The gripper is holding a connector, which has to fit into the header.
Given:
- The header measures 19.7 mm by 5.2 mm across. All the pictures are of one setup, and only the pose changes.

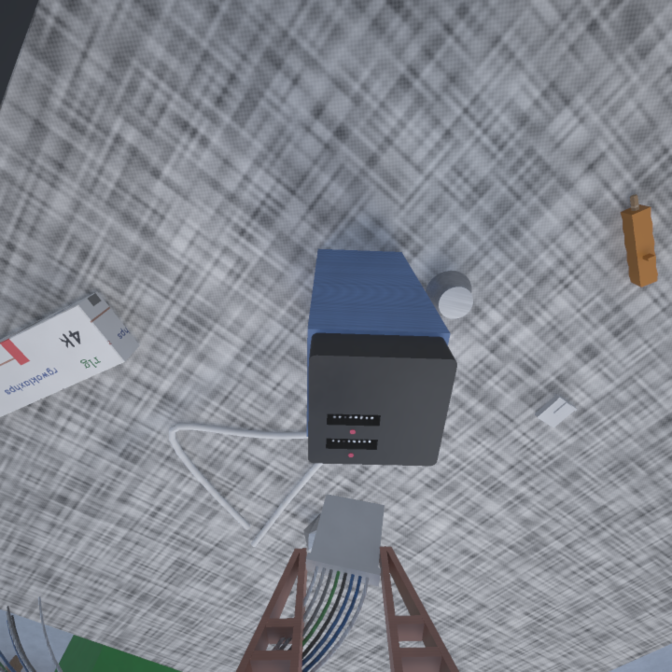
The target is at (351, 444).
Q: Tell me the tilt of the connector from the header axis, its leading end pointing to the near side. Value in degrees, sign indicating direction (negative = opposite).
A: -1
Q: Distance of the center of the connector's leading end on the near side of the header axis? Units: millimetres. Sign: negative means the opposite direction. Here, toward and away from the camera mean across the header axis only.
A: -2.0
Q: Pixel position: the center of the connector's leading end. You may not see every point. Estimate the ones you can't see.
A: (354, 503)
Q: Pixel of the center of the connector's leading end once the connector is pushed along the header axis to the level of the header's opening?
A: (351, 448)
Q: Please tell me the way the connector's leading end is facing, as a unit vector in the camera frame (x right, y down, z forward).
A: [0.19, -0.44, 0.88]

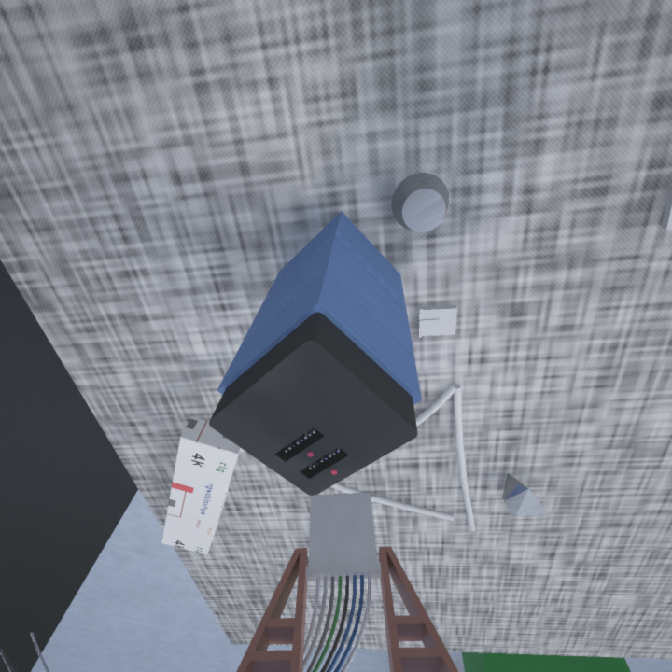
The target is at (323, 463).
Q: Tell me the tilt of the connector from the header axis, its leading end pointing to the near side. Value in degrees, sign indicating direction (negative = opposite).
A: 6
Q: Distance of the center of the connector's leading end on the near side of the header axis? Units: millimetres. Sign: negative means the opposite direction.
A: -0.7
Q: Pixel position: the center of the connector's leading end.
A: (340, 496)
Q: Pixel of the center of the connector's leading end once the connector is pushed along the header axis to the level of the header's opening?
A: (342, 467)
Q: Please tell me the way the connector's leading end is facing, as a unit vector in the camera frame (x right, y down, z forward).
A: [-0.03, -0.61, 0.79]

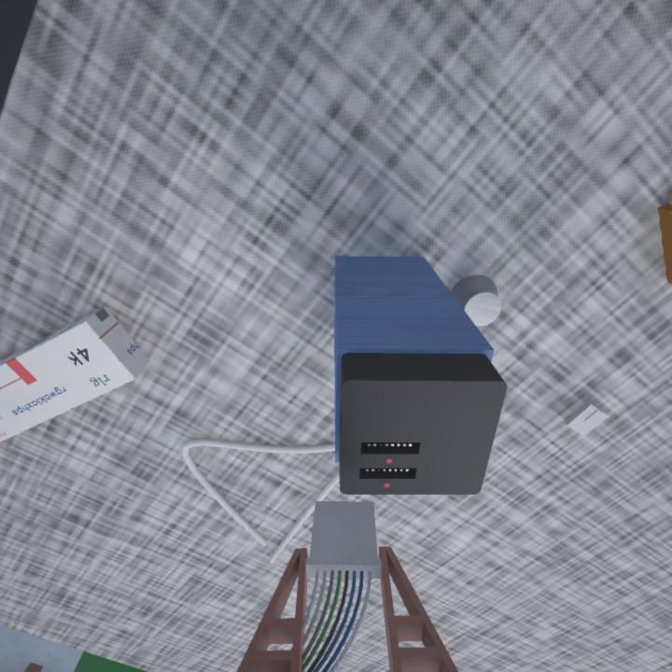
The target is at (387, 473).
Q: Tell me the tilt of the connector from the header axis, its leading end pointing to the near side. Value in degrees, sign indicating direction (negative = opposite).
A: -6
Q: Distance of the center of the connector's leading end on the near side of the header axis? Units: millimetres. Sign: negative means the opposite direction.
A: -1.9
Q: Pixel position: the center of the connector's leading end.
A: (344, 506)
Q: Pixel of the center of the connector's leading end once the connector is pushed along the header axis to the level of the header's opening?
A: (343, 481)
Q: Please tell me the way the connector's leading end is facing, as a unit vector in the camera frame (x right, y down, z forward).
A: [0.03, -0.37, 0.93]

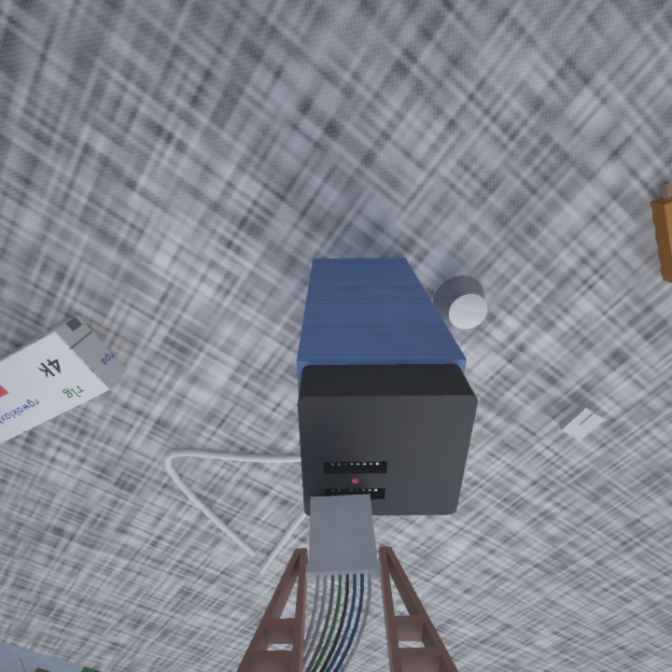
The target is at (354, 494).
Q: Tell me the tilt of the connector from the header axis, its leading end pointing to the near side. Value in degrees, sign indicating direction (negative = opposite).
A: 6
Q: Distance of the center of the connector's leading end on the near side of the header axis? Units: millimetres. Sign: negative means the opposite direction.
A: -1.5
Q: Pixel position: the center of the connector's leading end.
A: (340, 499)
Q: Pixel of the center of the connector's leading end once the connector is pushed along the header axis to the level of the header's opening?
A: (340, 497)
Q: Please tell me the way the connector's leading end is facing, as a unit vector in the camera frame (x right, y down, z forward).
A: [-0.03, -0.55, 0.84]

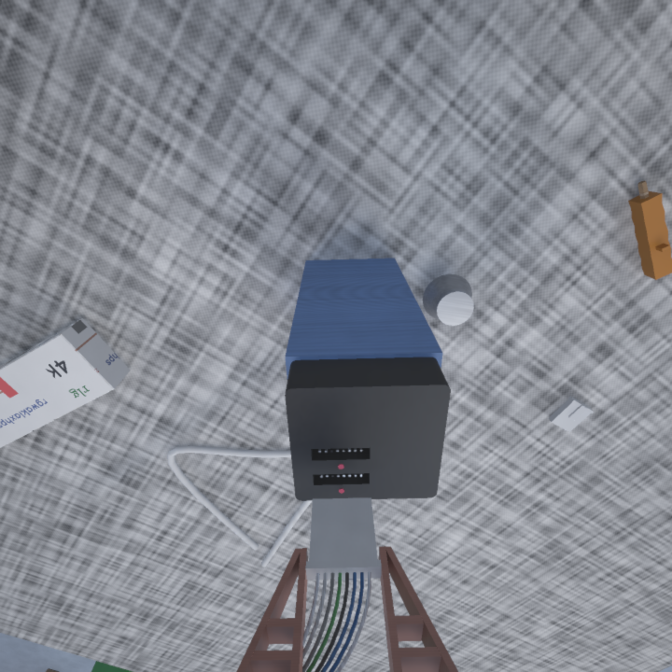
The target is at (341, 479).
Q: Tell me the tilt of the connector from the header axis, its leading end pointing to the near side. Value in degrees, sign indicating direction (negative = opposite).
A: 0
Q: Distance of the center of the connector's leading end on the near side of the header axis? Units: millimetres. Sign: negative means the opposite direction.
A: 0.0
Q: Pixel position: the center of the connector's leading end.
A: (341, 502)
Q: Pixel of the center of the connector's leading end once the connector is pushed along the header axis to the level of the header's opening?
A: (341, 479)
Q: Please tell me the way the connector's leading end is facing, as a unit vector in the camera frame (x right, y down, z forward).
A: [-0.01, -0.46, 0.89]

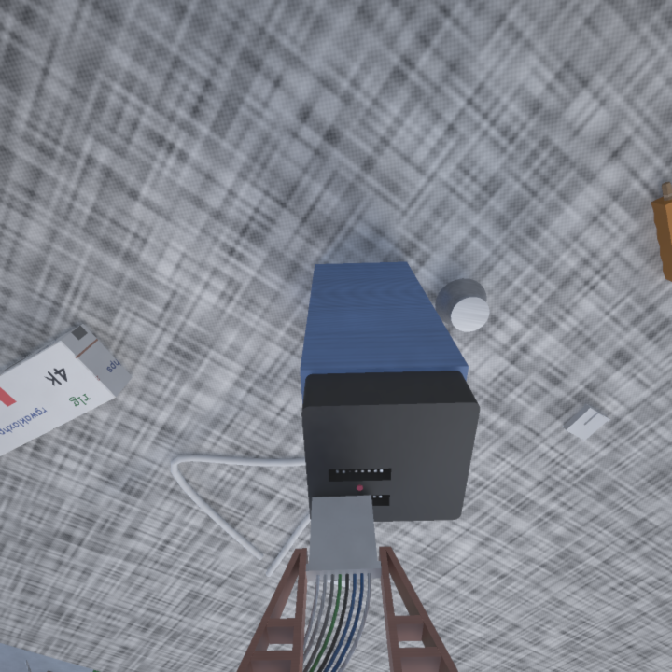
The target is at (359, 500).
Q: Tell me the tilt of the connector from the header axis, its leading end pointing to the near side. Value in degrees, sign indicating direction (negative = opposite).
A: 4
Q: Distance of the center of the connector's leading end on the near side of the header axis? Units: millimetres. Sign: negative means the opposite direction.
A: 1.1
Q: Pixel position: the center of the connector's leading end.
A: (341, 500)
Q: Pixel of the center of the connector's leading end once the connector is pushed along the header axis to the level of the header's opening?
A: (341, 499)
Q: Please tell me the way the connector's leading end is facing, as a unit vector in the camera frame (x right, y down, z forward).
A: [-0.01, -0.52, 0.85]

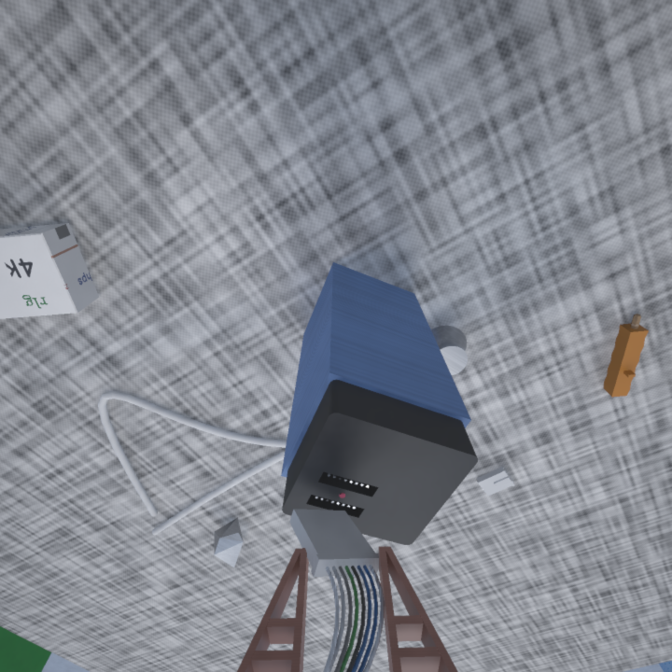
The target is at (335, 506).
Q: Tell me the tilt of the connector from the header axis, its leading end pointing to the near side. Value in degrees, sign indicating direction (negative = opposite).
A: -17
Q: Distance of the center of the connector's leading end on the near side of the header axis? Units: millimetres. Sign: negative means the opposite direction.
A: 3.2
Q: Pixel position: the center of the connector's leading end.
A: (317, 515)
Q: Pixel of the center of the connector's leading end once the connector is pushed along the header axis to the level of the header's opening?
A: (318, 499)
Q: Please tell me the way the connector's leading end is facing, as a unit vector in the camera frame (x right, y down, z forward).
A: [-0.41, -0.20, 0.89]

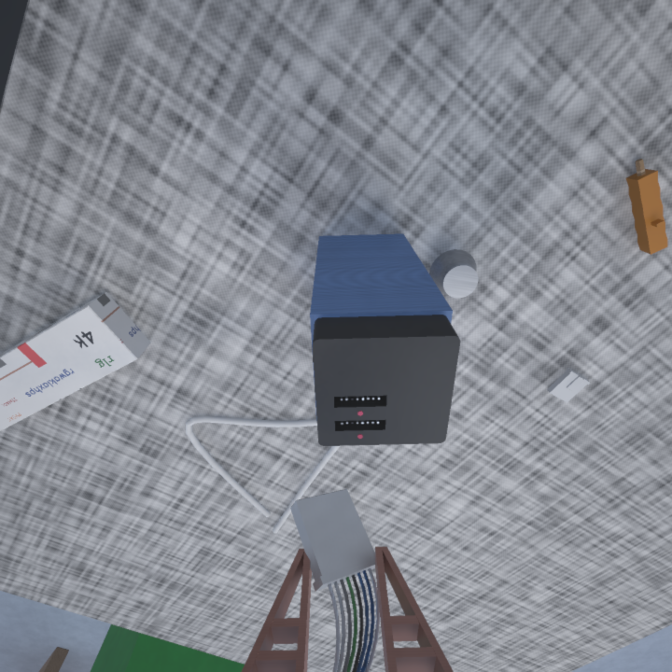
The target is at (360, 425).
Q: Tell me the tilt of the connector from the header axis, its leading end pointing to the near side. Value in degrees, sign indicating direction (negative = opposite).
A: 20
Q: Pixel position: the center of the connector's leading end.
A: (319, 497)
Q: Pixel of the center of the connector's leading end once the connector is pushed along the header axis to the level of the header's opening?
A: (321, 426)
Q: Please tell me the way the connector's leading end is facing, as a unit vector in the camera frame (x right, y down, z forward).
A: [-0.39, -0.69, 0.61]
